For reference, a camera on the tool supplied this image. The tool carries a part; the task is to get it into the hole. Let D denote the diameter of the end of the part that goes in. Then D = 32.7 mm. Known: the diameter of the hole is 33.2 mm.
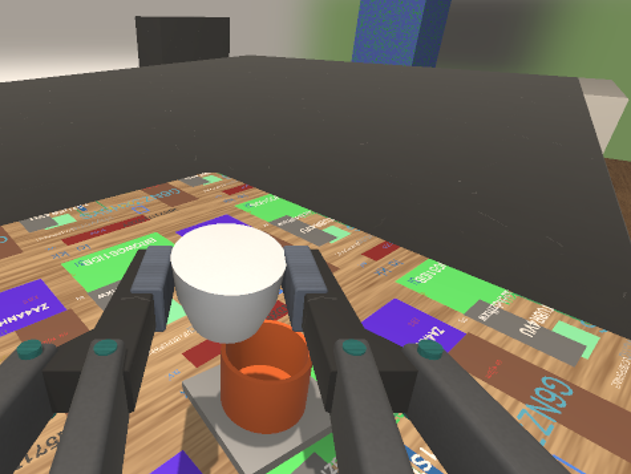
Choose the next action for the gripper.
Swing the part's back end 8 deg away from the viewer, pivoting on its bottom. Shift the part 1.55 cm to the right and 1.51 cm away from the viewer. Then guide it straight in.

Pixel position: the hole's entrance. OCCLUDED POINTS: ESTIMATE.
[266, 348]

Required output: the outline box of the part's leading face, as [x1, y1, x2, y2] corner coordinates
[189, 290, 262, 343]

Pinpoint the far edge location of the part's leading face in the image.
[228, 290]

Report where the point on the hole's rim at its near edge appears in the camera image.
[267, 380]

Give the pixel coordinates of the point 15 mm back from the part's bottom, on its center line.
[227, 281]

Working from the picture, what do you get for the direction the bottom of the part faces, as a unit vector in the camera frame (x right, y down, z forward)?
[-0.03, 0.79, 0.61]

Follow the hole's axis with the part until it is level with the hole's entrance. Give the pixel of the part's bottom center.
[225, 374]

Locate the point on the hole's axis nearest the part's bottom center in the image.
[271, 291]

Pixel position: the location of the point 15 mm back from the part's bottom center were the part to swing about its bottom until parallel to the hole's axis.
[226, 277]
